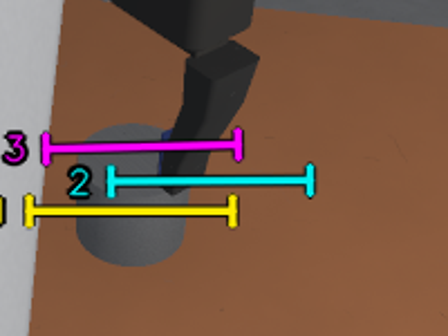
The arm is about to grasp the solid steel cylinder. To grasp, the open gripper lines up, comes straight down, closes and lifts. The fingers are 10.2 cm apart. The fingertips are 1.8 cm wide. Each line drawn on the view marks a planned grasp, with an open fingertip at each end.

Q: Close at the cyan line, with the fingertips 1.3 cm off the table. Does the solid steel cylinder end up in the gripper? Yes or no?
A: No
